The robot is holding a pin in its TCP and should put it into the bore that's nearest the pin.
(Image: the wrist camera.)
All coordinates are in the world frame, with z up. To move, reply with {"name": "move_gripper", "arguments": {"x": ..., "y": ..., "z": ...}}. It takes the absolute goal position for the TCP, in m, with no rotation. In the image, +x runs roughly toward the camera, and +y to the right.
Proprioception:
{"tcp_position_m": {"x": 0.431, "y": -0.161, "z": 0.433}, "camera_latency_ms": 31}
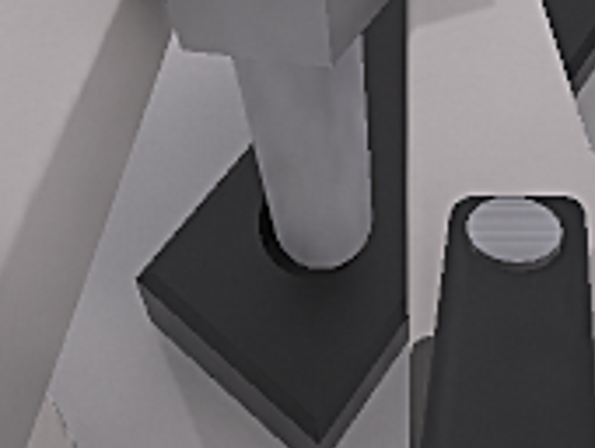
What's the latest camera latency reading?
31 ms
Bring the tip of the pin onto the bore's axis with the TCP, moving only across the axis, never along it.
{"name": "move_gripper", "arguments": {"x": 0.428, "y": -0.162, "z": 0.433}}
